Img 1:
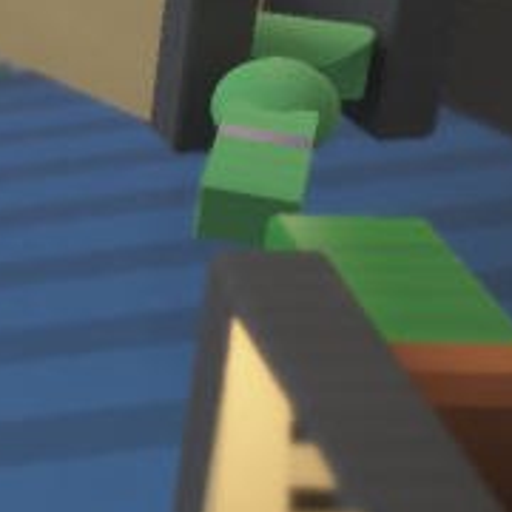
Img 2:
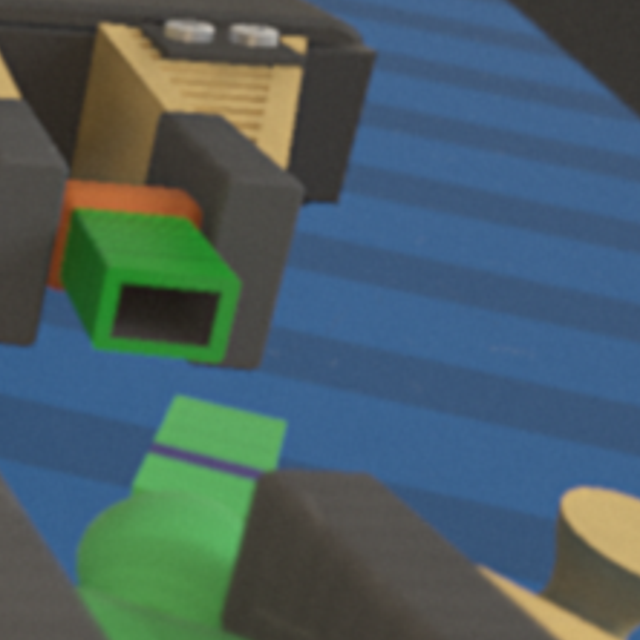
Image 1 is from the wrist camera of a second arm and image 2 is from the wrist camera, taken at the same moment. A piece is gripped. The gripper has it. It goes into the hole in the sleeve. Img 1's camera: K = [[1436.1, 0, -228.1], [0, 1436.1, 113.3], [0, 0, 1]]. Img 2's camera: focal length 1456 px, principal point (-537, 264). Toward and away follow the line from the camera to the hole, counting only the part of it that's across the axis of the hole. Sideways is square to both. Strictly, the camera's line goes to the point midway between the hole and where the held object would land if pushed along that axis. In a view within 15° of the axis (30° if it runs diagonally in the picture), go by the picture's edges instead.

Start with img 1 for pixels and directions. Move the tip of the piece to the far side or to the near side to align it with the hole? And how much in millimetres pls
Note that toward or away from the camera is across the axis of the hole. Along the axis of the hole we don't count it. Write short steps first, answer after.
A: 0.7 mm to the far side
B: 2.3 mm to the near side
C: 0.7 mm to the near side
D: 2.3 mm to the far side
Img 1: tip at (246, 219), hole at (339, 267)
Img 2: tip at (224, 434), hole at (165, 315)
Let g be the gap along the axis, d the offset away from img 1's camera, and s the offset to the right in img 1
s ≈ -4.0 mm
In img 1 it looks 7.2 mm out along the axis: 0.57 g - 0.82 d - 0.03 s = 7.2
In img 2 it looks -1.2 mm across the axis (right is positive): -0.97 d - 0.25 s = -1.2
Solving: g = 15.7 mm, d = 2.3 mm
So: B

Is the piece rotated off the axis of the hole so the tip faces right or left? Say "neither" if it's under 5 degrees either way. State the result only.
left

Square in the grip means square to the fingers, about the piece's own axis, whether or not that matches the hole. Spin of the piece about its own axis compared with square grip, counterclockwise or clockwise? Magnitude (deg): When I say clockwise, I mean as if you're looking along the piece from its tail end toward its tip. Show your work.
Across its tip, its midline runs from (198, 211) to (294, 228)
Square in the fingers, that would run from (198, 210) to (294, 229)
So it's rolled about 0°
So: 0 degrees

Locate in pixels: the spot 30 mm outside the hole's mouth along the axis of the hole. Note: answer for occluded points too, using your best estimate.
(229, 109)

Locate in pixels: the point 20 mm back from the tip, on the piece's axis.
(269, 130)

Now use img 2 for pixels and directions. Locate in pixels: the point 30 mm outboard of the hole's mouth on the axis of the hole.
(264, 467)

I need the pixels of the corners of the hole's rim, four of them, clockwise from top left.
(120, 281), (222, 291), (209, 348), (109, 337)

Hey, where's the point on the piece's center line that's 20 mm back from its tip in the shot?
(187, 533)

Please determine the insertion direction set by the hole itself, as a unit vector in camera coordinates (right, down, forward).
[0.20, -0.34, 0.92]

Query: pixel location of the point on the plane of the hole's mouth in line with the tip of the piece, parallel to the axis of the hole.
(177, 359)

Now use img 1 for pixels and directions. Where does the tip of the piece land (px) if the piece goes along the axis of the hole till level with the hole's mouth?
(305, 316)

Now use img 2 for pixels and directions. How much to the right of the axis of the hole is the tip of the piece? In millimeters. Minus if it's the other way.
1.7

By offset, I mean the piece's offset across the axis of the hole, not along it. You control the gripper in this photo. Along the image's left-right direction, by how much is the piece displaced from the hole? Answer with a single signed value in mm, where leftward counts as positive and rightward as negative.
-1.7 mm
